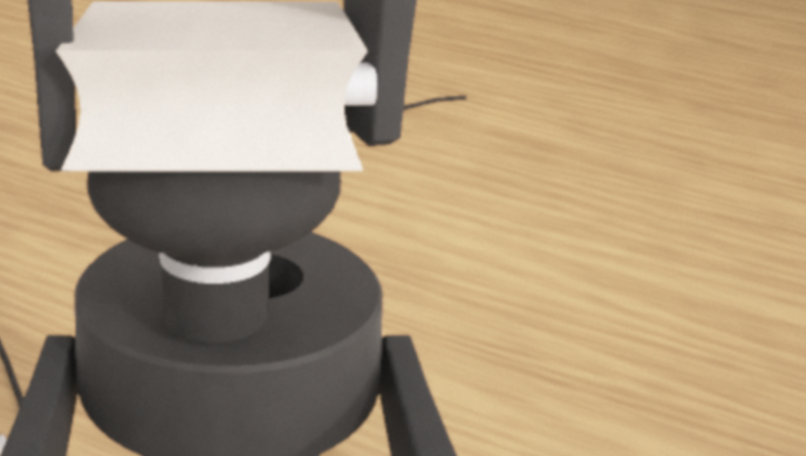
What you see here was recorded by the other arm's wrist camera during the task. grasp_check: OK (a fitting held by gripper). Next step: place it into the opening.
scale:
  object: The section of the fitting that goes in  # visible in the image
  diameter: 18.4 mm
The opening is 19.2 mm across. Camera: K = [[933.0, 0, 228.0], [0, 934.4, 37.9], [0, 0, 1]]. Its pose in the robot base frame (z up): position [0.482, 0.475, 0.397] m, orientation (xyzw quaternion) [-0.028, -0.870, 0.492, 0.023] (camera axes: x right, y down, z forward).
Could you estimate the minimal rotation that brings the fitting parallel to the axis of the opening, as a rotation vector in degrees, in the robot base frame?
[0, 0, 0]

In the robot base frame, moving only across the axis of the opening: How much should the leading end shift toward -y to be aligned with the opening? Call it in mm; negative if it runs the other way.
17

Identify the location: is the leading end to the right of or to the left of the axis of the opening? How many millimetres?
Left, 7 mm

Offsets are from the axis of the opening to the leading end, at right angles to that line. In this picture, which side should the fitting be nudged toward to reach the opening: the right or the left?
It should be nudged toward the right.

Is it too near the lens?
Yes

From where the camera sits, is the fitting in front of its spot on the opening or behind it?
in front

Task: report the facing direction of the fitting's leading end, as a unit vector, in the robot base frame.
[0.01, 0.31, -0.95]

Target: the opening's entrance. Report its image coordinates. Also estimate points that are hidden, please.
(253, 274)

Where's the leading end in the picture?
(214, 315)

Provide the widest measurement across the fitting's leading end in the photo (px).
101 px

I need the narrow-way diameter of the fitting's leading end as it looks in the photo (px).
52 px

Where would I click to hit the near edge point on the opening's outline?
(254, 299)

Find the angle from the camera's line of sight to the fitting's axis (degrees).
60°

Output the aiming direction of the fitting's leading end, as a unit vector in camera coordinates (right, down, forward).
[0.00, 0.97, 0.23]

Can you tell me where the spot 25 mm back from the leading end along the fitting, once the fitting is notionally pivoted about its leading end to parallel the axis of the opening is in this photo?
(214, 178)

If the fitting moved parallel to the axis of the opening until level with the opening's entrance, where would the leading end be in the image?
(214, 325)

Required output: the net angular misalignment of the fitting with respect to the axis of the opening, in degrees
0°
